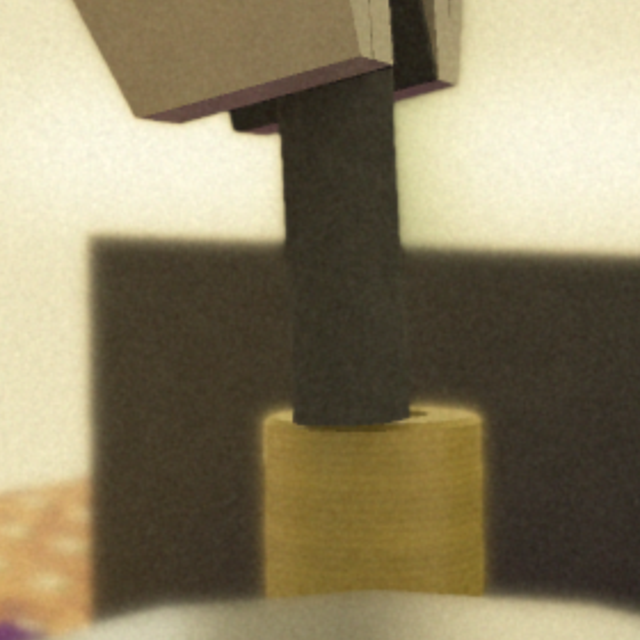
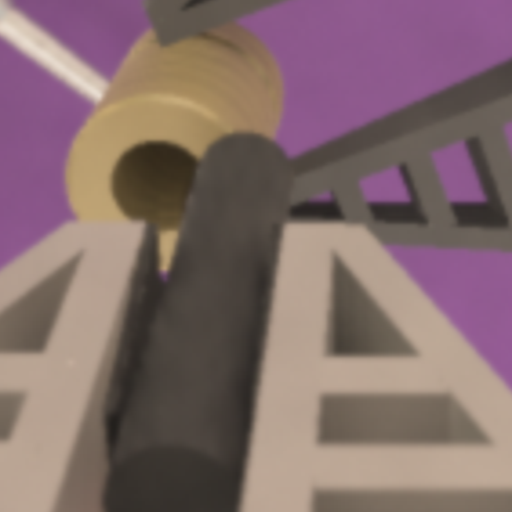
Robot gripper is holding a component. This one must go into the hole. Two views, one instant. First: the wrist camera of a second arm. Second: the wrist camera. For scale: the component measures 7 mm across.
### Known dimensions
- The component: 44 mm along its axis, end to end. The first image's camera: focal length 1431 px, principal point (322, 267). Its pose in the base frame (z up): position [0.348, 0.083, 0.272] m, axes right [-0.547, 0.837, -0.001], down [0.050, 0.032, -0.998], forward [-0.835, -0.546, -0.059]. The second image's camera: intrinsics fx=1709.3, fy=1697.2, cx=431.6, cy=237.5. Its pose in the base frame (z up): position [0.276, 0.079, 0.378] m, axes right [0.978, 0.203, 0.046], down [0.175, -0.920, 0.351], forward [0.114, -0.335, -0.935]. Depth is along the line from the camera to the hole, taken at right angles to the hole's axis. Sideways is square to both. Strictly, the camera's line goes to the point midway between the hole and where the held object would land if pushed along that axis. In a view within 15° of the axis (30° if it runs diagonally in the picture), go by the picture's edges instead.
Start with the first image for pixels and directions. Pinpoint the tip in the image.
(351, 419)
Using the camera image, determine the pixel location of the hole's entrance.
(372, 413)
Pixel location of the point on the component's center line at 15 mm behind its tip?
(338, 167)
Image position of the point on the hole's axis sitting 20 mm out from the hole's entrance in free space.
(367, 102)
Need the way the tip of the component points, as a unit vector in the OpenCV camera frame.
[0.05, 1.00, 0.01]
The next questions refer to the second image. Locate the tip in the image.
(245, 175)
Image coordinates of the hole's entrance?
(160, 186)
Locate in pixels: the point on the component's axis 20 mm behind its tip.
(218, 296)
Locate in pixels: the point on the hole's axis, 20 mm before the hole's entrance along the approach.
(108, 299)
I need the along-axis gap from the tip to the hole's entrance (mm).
0 mm
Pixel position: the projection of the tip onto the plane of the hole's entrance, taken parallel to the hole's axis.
(246, 174)
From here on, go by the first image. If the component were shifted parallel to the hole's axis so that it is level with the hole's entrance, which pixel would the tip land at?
(351, 424)
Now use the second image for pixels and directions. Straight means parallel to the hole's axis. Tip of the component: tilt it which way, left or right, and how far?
2° to the right
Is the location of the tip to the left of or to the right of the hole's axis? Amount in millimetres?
right, 6 mm
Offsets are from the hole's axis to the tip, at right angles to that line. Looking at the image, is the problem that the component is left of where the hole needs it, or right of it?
It's right of it.
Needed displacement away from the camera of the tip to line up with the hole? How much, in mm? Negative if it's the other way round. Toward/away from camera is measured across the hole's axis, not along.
3
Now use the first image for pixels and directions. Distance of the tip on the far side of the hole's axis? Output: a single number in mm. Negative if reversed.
-6
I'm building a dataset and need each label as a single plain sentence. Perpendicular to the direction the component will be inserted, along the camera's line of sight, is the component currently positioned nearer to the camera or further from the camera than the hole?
It is positioned nearer to the camera.
